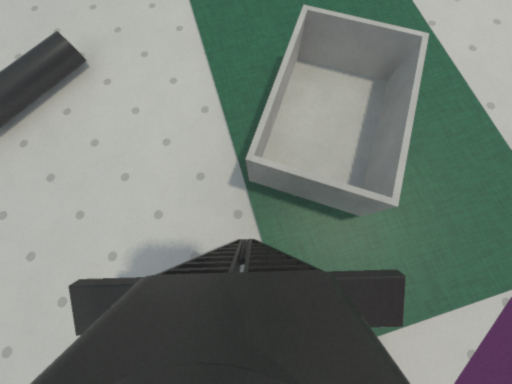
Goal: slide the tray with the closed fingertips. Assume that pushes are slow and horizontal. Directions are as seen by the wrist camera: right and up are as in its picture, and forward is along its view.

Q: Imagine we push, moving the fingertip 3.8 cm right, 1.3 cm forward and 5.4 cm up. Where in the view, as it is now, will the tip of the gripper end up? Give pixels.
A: (294, 170)

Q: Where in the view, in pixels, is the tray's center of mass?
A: (330, 117)

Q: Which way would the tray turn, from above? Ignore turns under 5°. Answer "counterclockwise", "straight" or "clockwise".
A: straight

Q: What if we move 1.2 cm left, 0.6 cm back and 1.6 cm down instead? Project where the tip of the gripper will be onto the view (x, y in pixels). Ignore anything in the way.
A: (229, 265)
